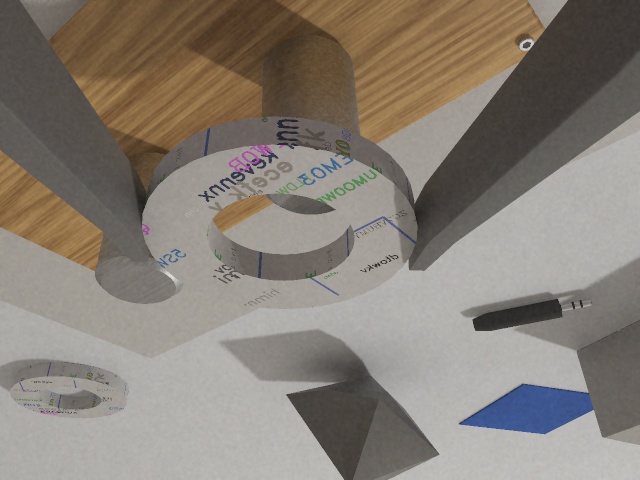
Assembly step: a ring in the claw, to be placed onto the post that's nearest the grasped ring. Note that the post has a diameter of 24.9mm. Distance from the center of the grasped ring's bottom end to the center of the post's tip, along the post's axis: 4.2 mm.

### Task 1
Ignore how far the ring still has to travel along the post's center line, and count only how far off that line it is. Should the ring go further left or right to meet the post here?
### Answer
right
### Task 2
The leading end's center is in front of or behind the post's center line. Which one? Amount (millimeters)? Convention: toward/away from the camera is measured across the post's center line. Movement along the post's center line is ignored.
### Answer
5 mm behind
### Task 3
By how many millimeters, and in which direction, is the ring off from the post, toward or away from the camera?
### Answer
5 mm away from the camera
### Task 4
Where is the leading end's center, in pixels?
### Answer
[282, 213]
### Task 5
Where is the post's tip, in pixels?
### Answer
[312, 187]
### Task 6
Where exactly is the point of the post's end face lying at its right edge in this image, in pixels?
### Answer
[356, 186]
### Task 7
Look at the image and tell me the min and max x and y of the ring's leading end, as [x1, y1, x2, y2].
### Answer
[147, 115, 413, 283]
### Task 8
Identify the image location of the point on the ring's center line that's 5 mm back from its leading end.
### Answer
[281, 230]
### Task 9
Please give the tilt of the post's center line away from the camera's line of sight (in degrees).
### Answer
49
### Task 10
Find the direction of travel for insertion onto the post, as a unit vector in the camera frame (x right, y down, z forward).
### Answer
[-0.03, -0.81, 0.58]
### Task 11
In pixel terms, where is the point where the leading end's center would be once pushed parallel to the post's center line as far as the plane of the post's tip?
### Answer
[282, 200]
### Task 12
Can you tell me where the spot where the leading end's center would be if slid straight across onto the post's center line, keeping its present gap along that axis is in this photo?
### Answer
[312, 200]
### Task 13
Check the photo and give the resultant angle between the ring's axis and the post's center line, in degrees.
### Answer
1
